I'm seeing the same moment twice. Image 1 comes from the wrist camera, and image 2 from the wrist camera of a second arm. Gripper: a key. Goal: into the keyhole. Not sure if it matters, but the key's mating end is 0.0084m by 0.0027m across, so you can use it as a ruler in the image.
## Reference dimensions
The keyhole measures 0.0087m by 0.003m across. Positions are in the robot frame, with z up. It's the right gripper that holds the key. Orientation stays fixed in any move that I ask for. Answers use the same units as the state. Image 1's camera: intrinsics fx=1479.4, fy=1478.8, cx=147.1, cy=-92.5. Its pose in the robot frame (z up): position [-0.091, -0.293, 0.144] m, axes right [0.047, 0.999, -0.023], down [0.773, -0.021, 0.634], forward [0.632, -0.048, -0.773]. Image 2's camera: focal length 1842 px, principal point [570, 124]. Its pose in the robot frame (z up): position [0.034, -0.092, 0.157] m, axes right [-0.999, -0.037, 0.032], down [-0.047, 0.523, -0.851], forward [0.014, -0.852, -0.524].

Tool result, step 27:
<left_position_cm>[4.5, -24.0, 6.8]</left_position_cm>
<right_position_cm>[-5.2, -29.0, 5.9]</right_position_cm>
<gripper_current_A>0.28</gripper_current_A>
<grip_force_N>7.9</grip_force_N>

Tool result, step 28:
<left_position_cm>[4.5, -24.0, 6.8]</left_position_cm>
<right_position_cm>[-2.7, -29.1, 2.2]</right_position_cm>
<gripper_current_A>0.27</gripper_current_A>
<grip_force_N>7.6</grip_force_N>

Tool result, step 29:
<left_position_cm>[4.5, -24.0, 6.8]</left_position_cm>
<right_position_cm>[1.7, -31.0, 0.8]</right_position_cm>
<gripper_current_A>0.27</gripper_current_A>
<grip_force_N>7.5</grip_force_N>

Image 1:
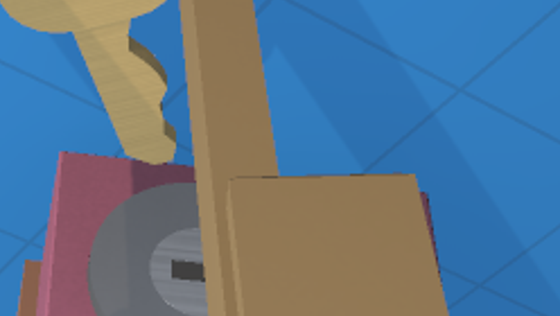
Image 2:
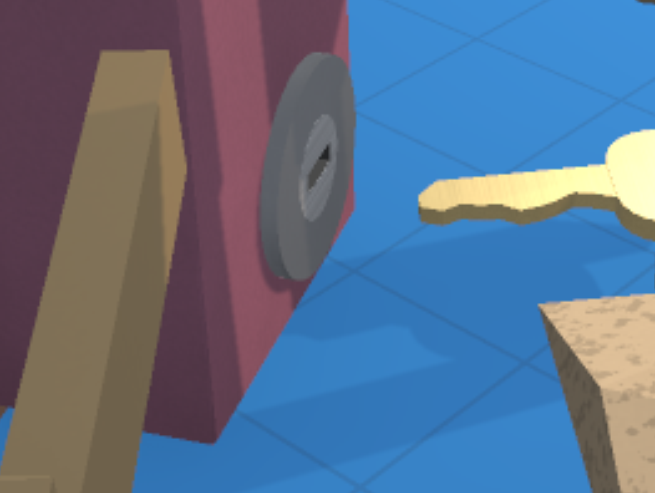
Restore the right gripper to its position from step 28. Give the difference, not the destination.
[-4.4, 1.9, 1.4]
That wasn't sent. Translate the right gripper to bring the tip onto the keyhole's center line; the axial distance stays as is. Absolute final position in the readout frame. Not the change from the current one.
[1.8, -30.3, 1.7]
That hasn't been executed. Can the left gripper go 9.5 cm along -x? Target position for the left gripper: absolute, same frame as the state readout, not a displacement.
[-5.0, -24.0, 6.8]
